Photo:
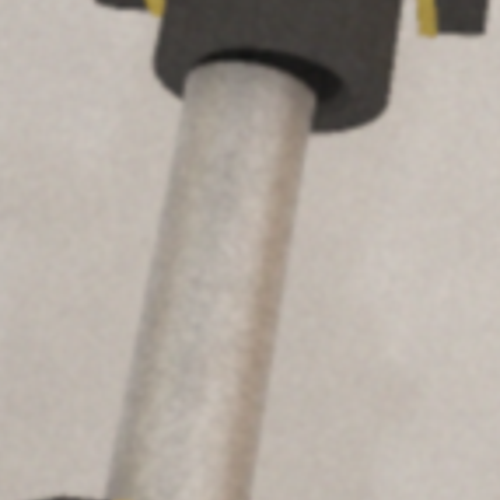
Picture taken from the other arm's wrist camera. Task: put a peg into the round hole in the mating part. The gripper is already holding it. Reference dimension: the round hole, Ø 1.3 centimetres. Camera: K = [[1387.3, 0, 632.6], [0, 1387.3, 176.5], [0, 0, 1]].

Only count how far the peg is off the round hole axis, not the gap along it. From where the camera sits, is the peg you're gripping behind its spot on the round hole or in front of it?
Behind

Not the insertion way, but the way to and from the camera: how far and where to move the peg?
1.4 mm closer to the camera

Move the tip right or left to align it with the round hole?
right

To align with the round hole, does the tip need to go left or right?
right

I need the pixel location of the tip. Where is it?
(251, 92)

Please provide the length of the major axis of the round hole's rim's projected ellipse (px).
139 px

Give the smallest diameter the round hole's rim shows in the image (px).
57 px

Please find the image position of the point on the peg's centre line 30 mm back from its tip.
(196, 398)

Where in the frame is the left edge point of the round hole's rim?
(203, 72)

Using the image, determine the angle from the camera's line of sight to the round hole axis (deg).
65 degrees

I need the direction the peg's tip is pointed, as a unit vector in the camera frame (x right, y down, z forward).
[0.05, -0.92, 0.39]

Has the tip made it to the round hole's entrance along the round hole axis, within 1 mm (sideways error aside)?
yes

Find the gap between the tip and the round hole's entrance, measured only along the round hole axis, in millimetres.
0.5 mm

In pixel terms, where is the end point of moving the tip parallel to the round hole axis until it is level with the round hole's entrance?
(252, 87)
